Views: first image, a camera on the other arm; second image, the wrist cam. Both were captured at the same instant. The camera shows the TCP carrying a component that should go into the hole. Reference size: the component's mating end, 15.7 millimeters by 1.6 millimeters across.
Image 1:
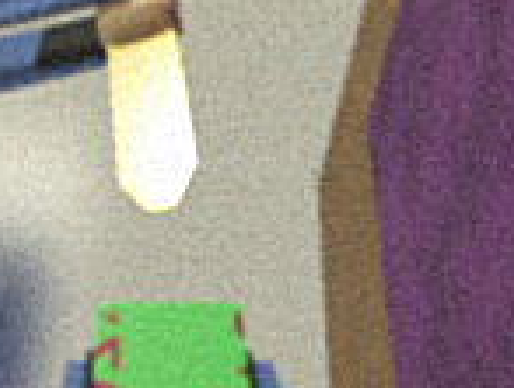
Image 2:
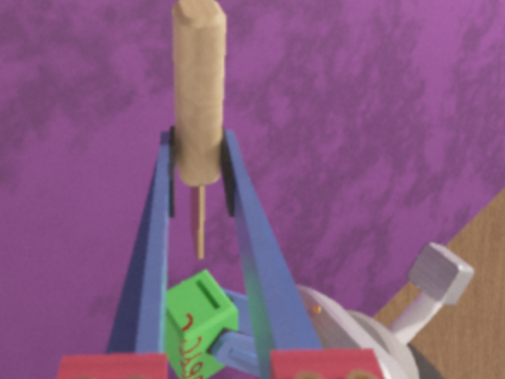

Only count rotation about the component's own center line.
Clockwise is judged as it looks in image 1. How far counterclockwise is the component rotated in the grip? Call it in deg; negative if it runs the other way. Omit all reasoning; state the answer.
-12
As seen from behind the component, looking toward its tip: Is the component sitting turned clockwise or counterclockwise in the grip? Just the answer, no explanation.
counterclockwise
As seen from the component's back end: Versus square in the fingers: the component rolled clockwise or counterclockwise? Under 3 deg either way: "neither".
counterclockwise
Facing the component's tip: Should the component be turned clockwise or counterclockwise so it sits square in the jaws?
counterclockwise
